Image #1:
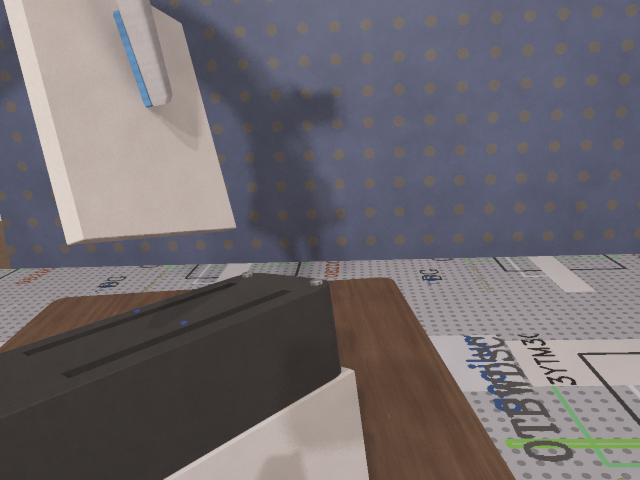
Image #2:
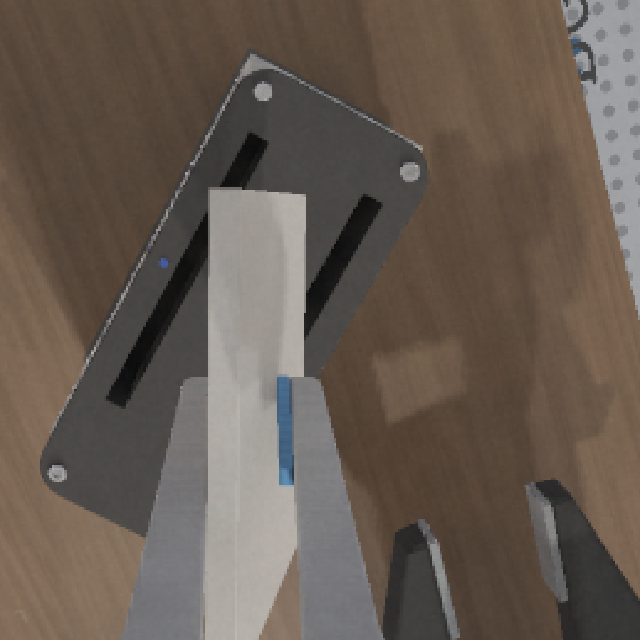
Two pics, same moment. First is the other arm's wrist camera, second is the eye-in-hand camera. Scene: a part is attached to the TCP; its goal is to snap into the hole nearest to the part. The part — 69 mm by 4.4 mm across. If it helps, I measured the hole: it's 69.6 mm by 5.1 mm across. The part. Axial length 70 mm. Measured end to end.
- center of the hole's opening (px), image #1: (194, 326)
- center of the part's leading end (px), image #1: (171, 234)
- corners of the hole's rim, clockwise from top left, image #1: (60, 373), (282, 289), (293, 291), (68, 378)
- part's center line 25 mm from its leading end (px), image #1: (147, 144)
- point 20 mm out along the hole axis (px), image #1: (181, 255)
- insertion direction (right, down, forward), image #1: [0.14, 0.98, 0.17]
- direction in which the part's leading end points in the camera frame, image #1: [0.26, 0.96, -0.03]
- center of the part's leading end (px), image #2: (292, 366)
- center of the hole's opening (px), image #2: (296, 332)
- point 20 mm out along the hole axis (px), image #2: (301, 357)
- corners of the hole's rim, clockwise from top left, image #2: (363, 192), (383, 203), (234, 464), (214, 454)
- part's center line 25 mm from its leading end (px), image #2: (273, 387)
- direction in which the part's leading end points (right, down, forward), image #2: [0.17, -0.05, 0.98]
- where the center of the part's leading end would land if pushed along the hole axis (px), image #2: (287, 332)
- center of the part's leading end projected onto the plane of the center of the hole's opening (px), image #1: (188, 326)
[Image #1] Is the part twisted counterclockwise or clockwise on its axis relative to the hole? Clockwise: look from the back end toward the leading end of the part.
counterclockwise
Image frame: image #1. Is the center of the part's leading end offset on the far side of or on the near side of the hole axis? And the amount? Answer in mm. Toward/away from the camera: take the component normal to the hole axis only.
far side, 1.1 mm
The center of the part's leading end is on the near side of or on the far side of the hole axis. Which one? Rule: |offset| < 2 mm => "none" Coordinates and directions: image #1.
none
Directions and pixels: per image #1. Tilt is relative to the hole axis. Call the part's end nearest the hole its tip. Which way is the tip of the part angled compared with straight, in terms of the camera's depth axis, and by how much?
Toward the camera, 13°
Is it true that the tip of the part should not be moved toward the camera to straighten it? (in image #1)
Yes
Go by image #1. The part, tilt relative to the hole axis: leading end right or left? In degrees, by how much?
right, 4°
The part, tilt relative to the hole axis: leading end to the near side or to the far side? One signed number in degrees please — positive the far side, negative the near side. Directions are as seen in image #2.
10
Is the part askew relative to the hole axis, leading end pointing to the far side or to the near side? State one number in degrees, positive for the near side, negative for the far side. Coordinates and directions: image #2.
-10
